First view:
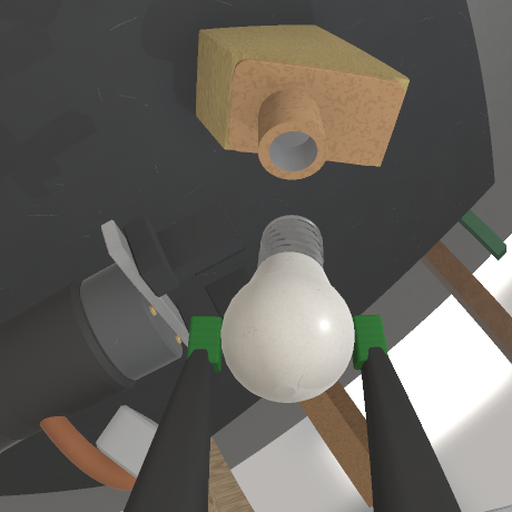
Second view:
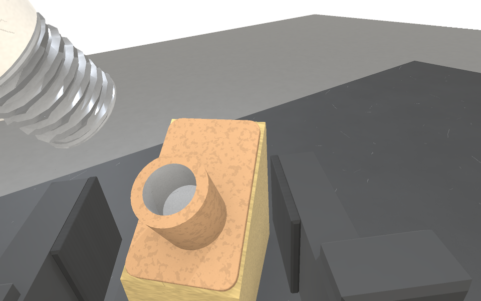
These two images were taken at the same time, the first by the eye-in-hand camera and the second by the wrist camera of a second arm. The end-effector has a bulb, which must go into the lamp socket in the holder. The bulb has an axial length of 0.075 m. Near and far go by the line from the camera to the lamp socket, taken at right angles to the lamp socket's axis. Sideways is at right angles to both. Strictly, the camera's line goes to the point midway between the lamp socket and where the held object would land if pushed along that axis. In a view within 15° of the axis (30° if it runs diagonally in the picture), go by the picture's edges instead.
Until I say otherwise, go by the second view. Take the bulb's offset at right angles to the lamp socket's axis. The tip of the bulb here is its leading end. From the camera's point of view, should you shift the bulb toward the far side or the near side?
The far side
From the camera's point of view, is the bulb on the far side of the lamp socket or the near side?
The near side
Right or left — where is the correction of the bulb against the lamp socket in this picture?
Right
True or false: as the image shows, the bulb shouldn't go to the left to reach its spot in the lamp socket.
True
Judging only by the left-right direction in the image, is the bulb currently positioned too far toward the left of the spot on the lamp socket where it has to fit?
Yes
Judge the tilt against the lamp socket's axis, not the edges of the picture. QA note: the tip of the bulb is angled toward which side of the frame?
Right
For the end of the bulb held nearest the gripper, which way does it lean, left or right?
left
